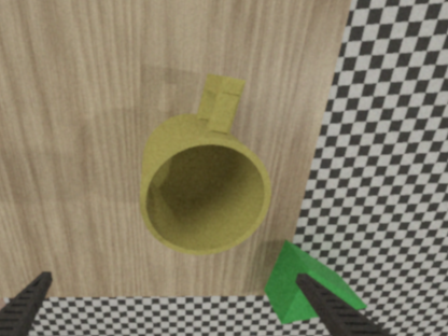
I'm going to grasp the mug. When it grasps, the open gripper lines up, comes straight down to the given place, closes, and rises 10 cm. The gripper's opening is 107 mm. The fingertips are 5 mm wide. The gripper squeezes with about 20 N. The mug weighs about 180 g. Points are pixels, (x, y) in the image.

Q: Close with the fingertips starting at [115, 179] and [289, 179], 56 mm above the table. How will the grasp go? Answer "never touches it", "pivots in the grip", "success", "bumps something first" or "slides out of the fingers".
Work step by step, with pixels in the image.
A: Way in: clear.
The fingers overlap it by 21 mm from their tips.
Width at the pads: 71 mm
Once gripped, the pads press on it about 10° from head-on.
Weight: about 180 g
Center of mass: [195, 166], 1 mm horizontally from the middle of where it's gripped
The pads can hold that.
Answer: success
